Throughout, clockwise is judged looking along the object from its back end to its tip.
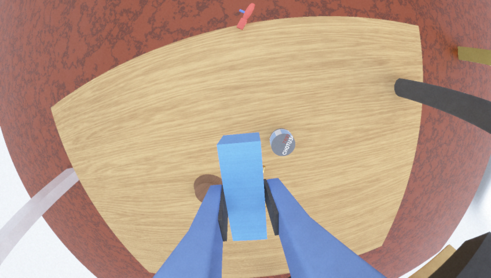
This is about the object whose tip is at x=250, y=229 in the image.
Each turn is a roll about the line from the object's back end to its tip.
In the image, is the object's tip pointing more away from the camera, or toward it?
away
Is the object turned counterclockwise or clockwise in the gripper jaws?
clockwise
